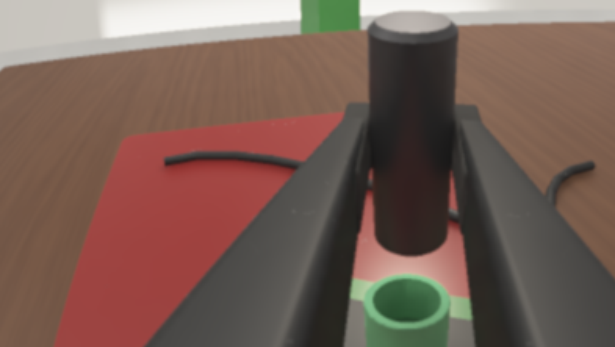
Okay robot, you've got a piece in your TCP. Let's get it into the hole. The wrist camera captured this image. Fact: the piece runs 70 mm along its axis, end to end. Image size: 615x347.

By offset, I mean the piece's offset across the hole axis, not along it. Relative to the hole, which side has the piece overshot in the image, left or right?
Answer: Right
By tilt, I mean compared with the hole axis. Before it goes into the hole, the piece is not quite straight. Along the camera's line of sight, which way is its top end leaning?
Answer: Toward the camera
